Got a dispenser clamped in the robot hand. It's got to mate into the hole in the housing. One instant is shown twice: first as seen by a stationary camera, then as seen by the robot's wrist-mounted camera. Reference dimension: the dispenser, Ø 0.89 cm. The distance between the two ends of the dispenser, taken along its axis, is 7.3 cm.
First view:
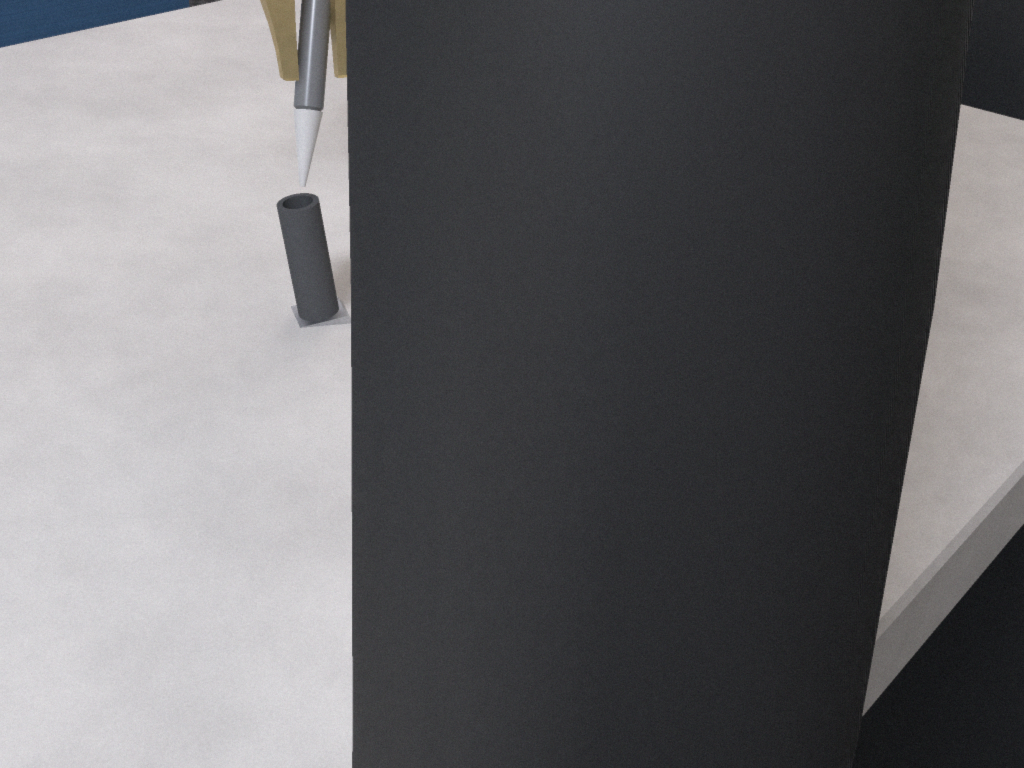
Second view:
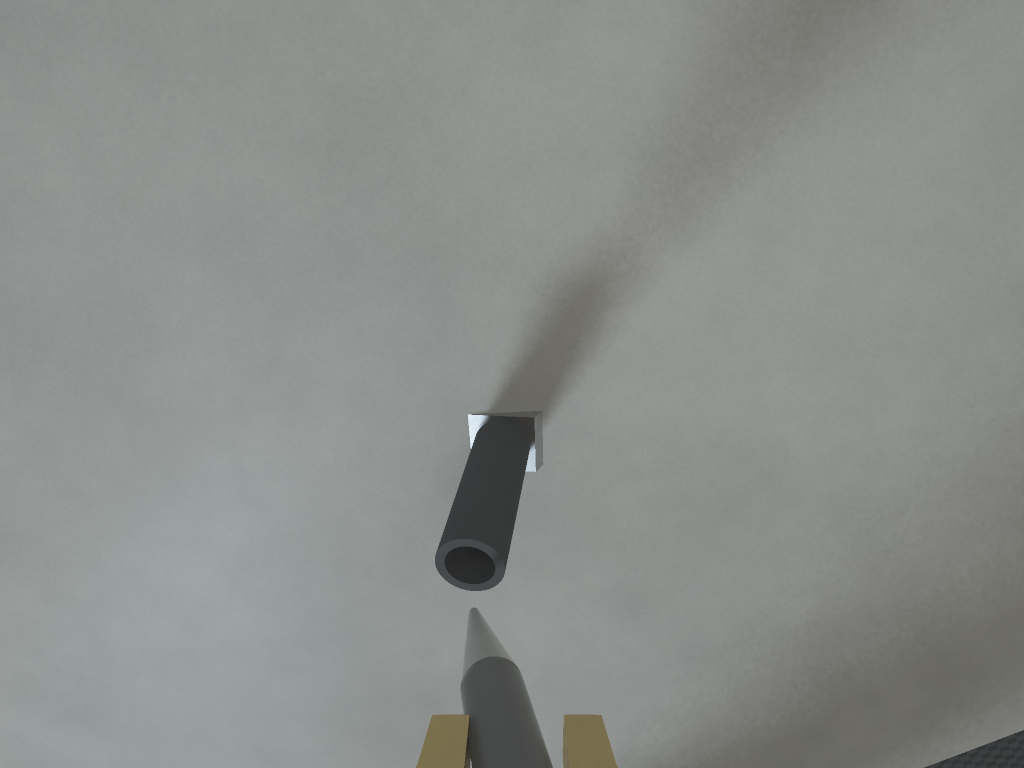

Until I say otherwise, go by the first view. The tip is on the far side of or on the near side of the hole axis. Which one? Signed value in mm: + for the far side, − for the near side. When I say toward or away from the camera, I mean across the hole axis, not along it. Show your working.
The first view: tip at [302, 186], hole at [297, 202]
The second view: tip at [473, 612], hole at [469, 565]
Let g be the gap along the axis, d the offset away from the first view's camera, and s the offset to the right in the first view
s ≈ 2.3 mm
In the first view it looks 4.3 mm out along the axis: 0.91 g + 0.41 d = 4.3
In the second view it looks 7.4 mm out along the axis: 0.74 g - 0.67 d - 0.09 s = 7.4
Solving: g = 6.6 mm, d = -4.1 mm
So: -4.1
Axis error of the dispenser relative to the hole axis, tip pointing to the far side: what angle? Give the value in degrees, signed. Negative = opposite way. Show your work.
If it were straight, the dispenser would be seen about 67° from end-on
It's seen about 92° from end-on
Its back end leans 92 - 67 = 25° to the far side, so its tip points to the near side
So: -25
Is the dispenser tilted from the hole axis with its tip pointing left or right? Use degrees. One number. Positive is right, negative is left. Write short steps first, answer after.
Tip at [302, 186]
50 mm back along its center line: [315, 17]
If it were straight, that would be at [271, 24]
The difference has a component of 45.7 px right
At about 3.47 px/mm, that's 45.7 / 3.47 = 13.2 mm
Its back end leans asin(13.2 / 50) = 15° that way, so its tip points left
So: -15
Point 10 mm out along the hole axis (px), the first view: [291, 172]
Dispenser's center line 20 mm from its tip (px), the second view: [489, 676]
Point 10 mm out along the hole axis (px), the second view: [457, 609]
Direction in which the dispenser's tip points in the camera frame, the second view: [-0.18, -0.10, 0.98]
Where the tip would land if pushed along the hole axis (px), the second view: [480, 583]
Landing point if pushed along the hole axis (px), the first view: [306, 206]
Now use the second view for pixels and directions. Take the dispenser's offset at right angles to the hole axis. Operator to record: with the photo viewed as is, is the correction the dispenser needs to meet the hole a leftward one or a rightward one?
Leftward
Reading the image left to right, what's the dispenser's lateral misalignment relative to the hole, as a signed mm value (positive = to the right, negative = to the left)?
+2.7 mm
